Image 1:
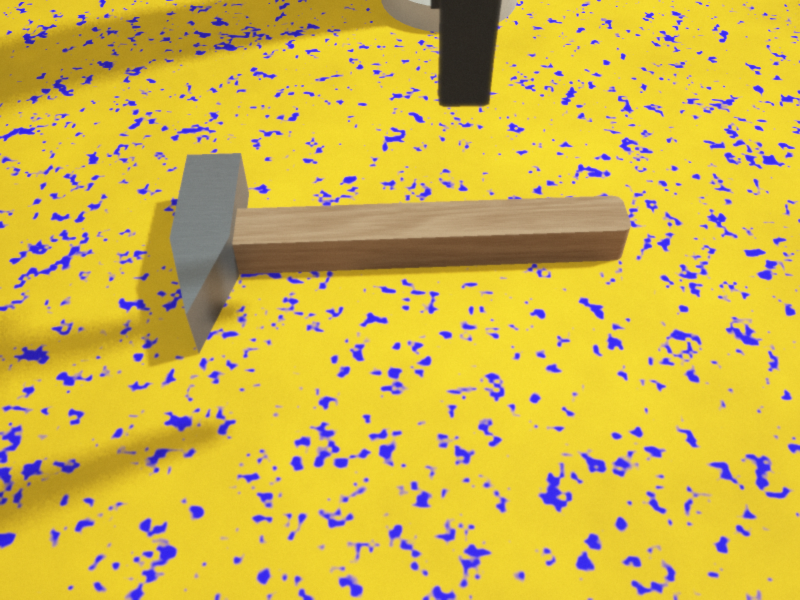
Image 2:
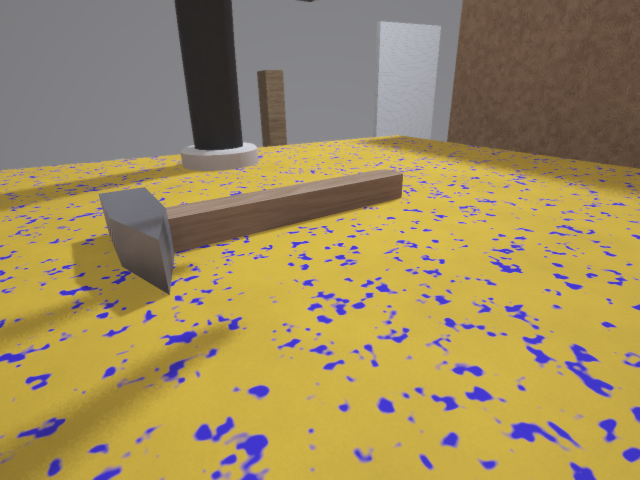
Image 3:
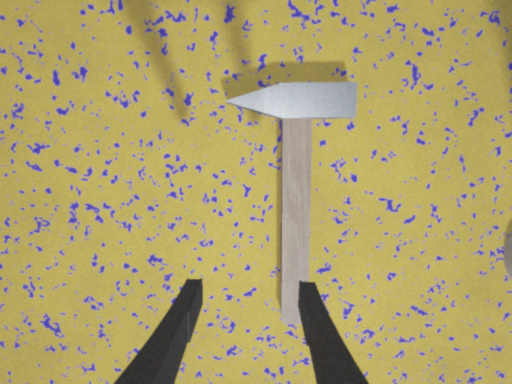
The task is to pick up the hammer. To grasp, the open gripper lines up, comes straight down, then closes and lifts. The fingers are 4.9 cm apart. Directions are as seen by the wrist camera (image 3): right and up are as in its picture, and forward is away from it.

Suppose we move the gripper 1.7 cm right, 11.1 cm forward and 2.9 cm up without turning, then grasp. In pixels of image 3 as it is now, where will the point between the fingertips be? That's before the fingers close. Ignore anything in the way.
(272, 217)

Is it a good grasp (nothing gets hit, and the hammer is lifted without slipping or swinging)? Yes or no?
No

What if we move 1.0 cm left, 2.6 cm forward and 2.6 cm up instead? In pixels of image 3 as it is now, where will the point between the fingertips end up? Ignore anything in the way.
(234, 234)

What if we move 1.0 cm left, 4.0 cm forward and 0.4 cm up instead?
(235, 265)

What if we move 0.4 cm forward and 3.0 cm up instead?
(250, 232)

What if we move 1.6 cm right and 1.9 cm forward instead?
(279, 282)

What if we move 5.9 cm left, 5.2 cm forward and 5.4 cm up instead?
(164, 188)

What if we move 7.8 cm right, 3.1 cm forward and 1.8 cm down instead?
(380, 306)

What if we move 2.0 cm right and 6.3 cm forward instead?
(280, 264)

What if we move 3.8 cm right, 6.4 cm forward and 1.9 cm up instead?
(305, 237)
